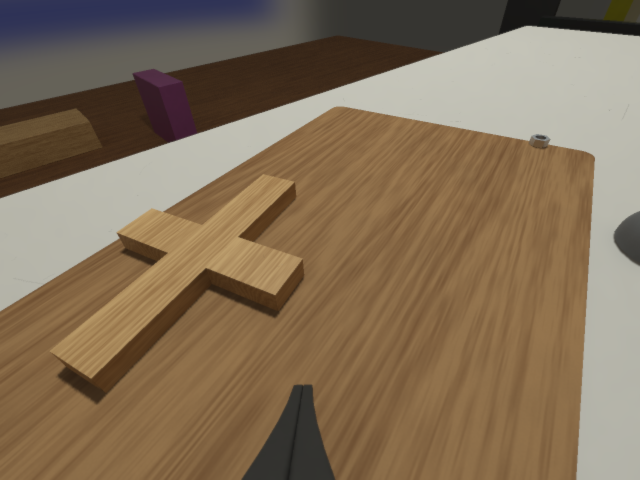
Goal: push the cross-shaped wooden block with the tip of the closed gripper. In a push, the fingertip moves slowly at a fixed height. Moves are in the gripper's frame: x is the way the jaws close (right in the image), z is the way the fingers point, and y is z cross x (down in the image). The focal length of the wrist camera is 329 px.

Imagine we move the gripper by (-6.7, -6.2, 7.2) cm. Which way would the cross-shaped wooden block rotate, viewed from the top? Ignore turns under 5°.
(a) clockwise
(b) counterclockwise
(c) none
c

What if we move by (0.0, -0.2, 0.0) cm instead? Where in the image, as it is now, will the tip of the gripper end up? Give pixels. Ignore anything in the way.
(303, 384)

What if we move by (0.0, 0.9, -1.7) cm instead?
(301, 438)
